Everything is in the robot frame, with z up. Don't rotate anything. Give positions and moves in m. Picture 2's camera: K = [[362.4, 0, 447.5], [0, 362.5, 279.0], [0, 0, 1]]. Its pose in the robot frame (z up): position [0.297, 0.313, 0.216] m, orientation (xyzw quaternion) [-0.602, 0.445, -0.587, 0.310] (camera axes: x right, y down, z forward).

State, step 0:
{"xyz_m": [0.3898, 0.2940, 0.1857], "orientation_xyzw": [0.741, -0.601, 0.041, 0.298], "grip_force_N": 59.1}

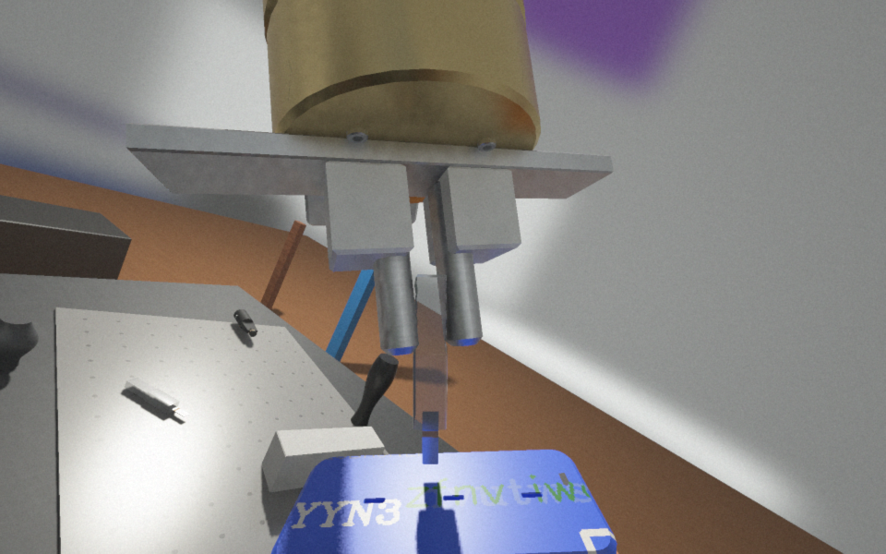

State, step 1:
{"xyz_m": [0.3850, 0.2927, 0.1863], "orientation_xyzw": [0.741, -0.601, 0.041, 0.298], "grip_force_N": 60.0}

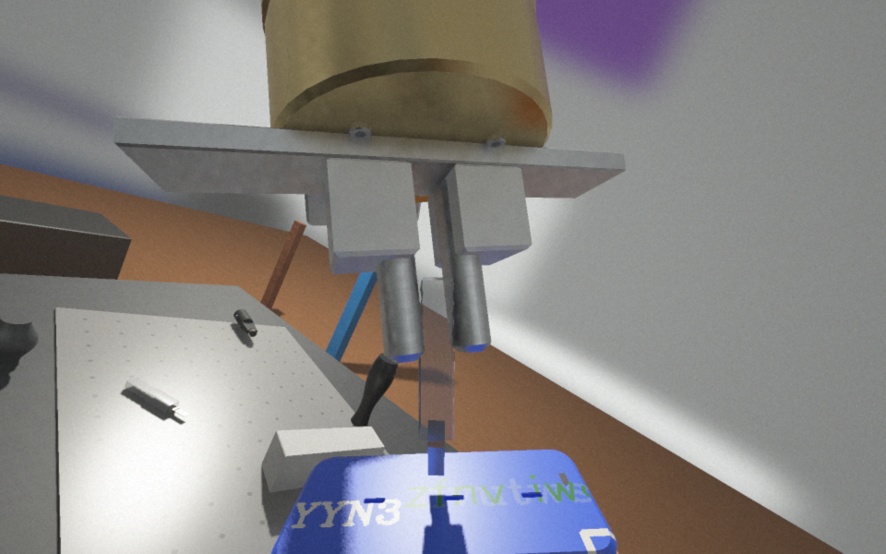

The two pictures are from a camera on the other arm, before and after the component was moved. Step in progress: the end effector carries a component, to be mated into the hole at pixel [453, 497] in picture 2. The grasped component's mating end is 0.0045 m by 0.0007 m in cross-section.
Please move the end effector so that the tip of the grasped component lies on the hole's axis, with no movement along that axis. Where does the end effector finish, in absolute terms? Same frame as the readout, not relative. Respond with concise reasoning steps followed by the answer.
Now at [0.3850, 0.2927, 0.1863]
Move by [-0.0047, -0.0038, 0.0019]
x: 0.3850 - 0.0047 = 0.3803
y: 0.2927 - 0.0038 = 0.2889
z: 0.1863 + 0.0019 = 0.1882
So: [0.3803, 0.2889, 0.1882]
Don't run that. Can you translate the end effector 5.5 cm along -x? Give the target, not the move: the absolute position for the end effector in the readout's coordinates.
[0.3300, 0.2927, 0.1863]
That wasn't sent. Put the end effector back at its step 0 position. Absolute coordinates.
[0.3898, 0.2940, 0.1857]
